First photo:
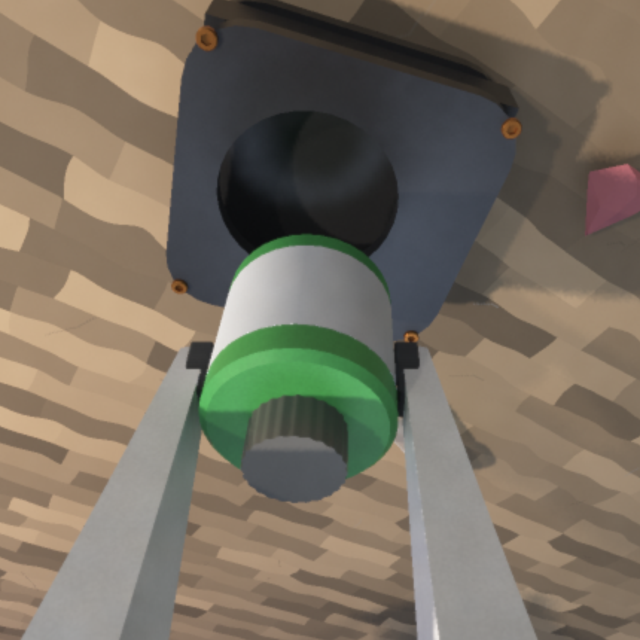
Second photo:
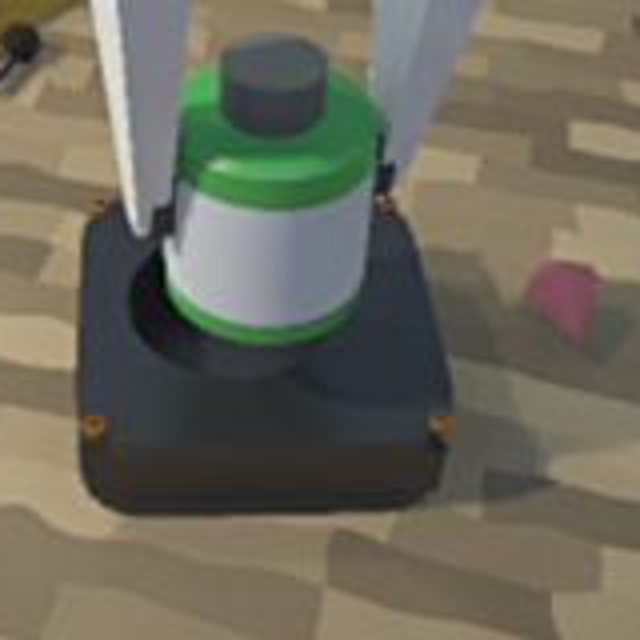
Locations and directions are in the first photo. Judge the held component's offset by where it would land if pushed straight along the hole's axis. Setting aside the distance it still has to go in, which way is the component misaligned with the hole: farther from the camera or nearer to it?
Farther
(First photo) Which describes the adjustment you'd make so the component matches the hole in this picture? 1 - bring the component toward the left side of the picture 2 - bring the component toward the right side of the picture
1
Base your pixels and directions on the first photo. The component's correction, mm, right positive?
-3 mm
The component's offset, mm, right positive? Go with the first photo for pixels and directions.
3 mm
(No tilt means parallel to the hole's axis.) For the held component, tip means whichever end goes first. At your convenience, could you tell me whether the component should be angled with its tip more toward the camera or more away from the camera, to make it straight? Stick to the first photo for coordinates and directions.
Toward
